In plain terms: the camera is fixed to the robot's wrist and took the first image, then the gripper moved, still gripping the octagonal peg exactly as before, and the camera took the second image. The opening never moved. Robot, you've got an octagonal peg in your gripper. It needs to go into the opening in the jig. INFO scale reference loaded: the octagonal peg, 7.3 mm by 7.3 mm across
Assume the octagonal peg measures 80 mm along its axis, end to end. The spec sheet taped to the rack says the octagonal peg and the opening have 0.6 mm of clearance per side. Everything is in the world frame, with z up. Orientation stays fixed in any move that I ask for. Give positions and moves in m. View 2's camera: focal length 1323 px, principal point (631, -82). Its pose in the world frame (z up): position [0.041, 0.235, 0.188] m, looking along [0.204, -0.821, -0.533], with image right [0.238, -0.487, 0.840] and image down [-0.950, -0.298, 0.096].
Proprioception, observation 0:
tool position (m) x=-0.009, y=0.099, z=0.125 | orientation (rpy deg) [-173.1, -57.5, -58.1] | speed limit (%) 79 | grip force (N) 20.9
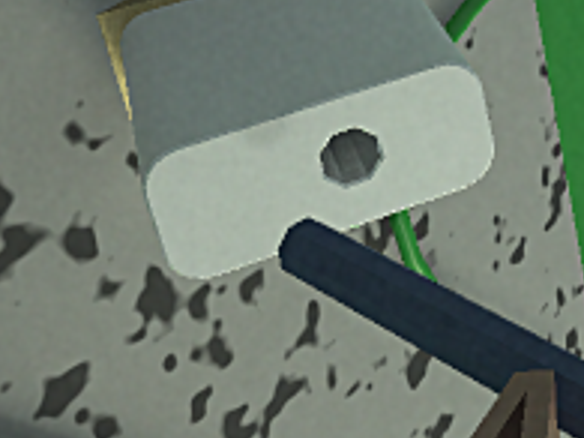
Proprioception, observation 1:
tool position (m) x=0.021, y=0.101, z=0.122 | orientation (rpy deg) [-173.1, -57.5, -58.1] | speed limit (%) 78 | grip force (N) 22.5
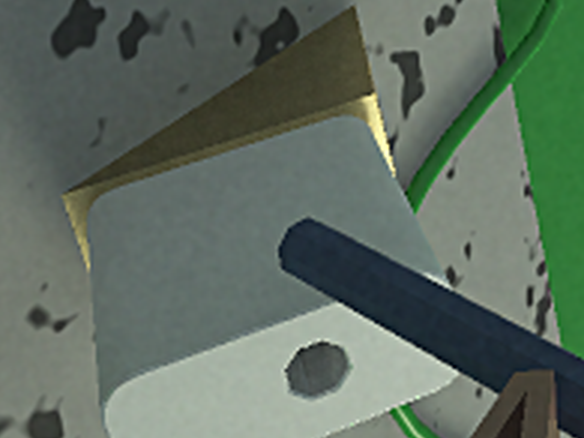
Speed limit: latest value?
78%
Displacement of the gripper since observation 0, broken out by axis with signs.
x=0.030, y=0.002, z=-0.003
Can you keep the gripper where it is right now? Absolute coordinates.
x=0.021, y=0.101, z=0.122
